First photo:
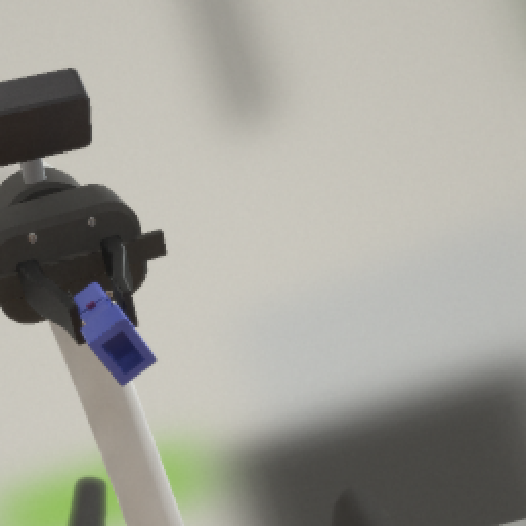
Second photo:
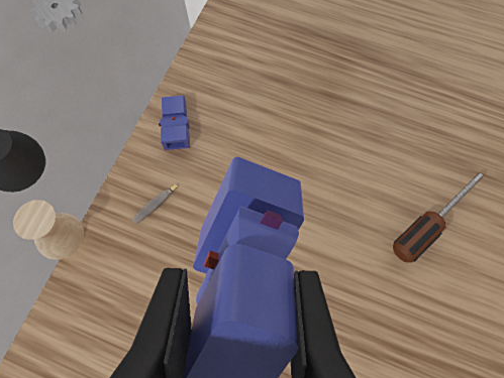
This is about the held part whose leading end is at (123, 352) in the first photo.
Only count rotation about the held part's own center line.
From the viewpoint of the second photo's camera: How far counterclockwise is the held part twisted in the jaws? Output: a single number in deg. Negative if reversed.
-22

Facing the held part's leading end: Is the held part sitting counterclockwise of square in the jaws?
yes

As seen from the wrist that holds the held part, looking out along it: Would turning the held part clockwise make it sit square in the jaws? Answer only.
no

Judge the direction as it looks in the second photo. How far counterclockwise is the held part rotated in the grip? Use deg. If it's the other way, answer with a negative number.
-22
